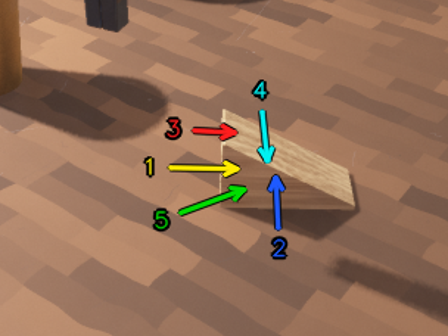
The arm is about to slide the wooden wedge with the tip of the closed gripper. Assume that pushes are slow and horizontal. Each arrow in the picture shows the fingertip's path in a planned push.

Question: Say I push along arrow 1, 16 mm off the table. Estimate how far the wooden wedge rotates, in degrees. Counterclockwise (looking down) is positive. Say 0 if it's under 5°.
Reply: 0
